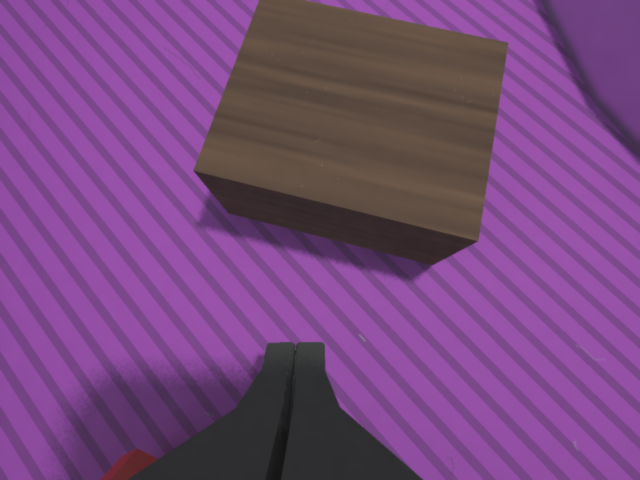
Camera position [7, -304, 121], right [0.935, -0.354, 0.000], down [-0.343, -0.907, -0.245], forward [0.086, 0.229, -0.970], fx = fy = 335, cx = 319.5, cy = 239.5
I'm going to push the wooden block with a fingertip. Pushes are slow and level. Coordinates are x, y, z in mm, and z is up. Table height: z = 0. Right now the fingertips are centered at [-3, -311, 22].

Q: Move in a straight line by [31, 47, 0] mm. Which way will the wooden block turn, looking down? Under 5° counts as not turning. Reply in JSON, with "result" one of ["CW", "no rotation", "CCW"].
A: {"result": "no rotation"}
